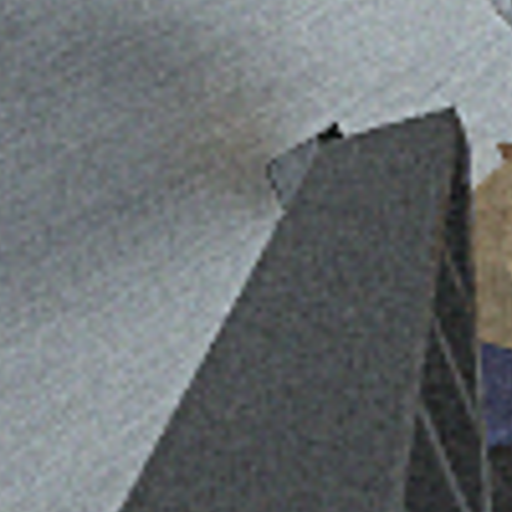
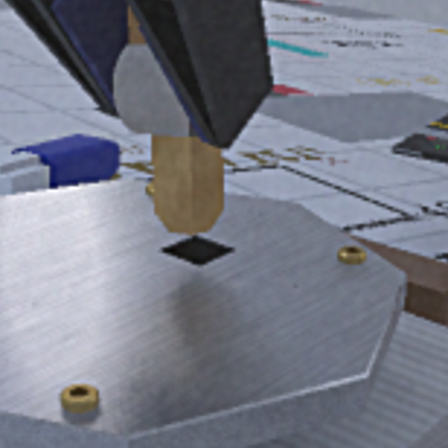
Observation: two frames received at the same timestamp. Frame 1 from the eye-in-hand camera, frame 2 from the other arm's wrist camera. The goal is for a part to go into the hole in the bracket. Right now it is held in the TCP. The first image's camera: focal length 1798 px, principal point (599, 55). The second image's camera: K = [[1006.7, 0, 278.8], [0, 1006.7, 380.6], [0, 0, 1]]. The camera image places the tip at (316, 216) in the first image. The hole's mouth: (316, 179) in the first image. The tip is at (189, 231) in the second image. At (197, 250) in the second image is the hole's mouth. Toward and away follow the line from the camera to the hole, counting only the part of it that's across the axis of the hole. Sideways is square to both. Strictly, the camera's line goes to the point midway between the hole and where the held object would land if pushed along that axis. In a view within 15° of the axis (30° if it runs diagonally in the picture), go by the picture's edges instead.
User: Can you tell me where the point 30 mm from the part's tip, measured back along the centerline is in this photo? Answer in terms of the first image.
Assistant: (490, 248)

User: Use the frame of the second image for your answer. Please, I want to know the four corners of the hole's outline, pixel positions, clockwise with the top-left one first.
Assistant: (160, 250), (195, 235), (234, 249), (199, 265)

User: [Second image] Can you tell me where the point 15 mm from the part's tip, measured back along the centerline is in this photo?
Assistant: (187, 135)

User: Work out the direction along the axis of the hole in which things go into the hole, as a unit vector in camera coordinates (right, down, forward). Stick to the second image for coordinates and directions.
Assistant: [-0.05, 0.86, 0.51]

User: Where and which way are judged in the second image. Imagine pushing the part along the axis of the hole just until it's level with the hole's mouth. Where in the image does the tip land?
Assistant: (189, 257)

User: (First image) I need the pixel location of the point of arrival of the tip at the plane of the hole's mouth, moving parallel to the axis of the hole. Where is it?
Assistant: (295, 203)

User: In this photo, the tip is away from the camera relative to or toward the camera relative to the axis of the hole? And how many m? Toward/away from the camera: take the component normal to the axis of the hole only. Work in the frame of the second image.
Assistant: toward, 0.0031 m

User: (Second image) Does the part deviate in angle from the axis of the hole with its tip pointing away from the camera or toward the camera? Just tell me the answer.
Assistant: toward

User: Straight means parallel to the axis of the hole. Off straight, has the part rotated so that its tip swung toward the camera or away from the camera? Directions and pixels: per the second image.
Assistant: Toward the camera

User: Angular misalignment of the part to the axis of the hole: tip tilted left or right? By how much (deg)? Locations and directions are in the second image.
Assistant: right, 1.6°

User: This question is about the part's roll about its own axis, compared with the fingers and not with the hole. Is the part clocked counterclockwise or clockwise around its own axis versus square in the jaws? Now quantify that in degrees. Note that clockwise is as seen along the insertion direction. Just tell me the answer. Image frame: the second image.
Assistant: counterclockwise, 1.2°
